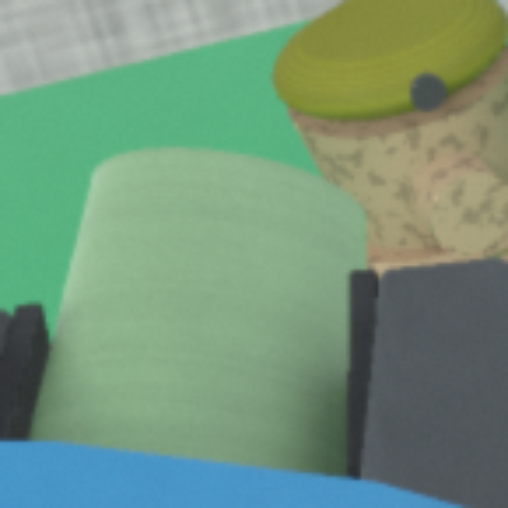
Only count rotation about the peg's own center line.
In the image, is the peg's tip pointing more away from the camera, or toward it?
Away
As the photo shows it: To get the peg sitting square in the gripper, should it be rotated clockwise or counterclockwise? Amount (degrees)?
Counterclockwise, 17°
